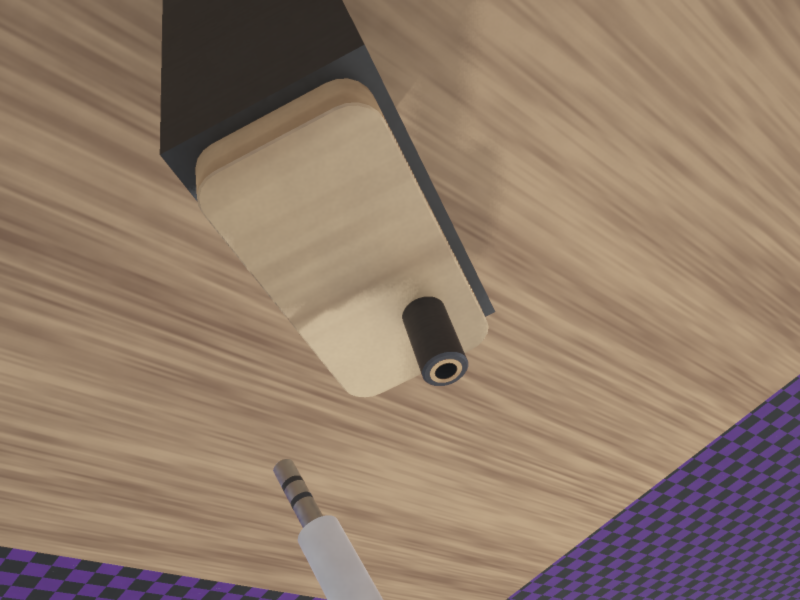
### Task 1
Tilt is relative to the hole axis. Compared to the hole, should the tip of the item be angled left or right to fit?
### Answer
Right.

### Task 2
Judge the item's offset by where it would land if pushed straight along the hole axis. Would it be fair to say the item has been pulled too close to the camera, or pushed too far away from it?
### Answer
pushed

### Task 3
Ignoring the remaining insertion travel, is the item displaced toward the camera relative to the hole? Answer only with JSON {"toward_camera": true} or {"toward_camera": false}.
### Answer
{"toward_camera": false}

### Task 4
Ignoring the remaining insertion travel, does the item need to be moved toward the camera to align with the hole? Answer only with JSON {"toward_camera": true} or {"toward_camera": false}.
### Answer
{"toward_camera": true}

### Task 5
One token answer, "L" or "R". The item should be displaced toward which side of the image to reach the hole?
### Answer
R

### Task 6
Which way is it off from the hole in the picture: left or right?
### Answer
Left

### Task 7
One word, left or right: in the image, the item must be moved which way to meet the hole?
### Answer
right
